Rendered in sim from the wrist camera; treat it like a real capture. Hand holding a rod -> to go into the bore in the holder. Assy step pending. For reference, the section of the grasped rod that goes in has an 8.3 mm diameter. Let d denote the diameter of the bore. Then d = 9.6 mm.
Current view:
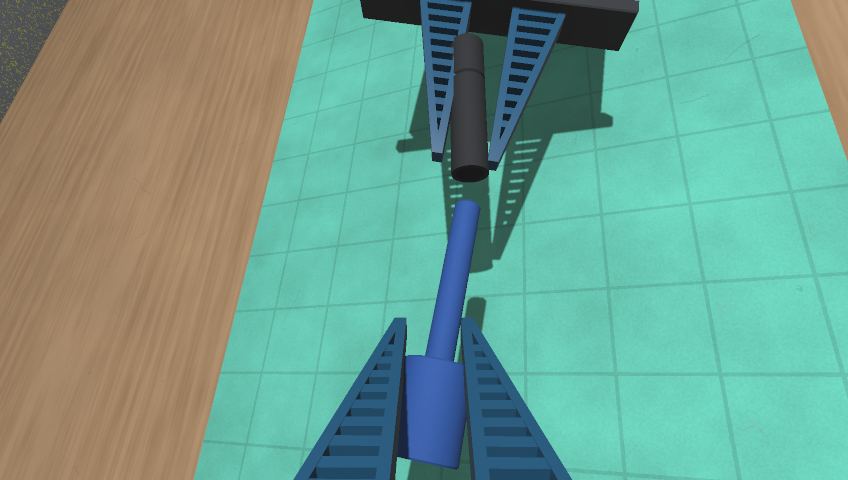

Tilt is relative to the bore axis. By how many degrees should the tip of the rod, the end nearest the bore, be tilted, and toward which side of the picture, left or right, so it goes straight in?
11° to the left
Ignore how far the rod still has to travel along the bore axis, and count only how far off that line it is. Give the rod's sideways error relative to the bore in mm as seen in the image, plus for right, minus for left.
-0.9 mm
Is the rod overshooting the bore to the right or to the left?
left
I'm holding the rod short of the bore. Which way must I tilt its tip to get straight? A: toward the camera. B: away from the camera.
A
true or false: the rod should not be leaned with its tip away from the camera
true
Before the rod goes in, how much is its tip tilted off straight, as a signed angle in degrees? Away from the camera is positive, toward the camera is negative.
+5°
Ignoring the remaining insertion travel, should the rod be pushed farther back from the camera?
Yes.
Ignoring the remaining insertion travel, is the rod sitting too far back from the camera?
No.
